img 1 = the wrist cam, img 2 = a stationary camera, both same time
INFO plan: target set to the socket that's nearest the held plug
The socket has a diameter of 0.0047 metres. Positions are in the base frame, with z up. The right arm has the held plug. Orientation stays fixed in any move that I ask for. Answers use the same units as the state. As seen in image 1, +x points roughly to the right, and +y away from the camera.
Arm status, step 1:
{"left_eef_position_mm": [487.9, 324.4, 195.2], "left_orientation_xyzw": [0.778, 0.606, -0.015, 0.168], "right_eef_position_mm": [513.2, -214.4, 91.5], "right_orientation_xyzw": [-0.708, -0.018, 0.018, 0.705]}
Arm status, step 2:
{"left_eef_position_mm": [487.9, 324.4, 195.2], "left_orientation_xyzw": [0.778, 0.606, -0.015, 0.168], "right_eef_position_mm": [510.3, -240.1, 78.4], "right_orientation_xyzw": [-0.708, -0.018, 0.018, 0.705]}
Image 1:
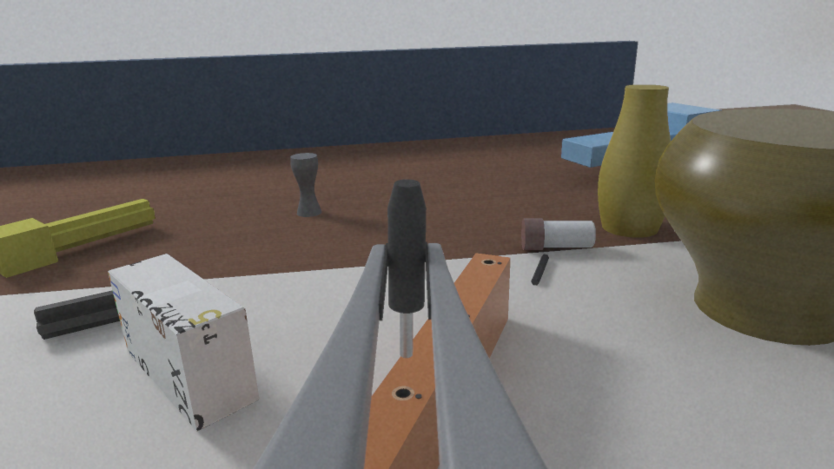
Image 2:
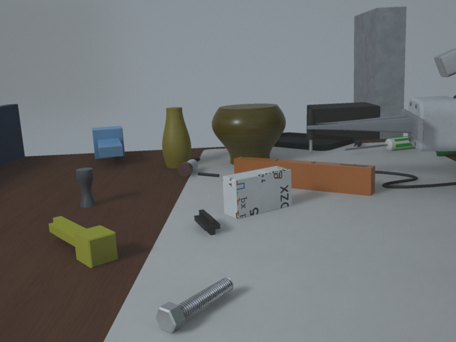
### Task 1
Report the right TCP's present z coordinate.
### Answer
78.4
